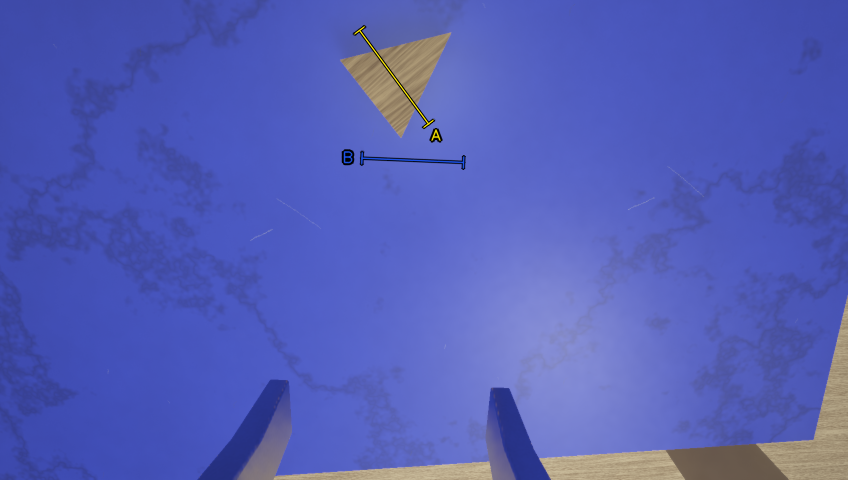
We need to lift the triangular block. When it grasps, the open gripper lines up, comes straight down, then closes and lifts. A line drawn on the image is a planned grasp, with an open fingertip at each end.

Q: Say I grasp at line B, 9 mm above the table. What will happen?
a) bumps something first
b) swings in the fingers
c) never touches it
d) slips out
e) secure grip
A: c

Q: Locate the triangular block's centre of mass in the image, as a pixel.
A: (398, 78)
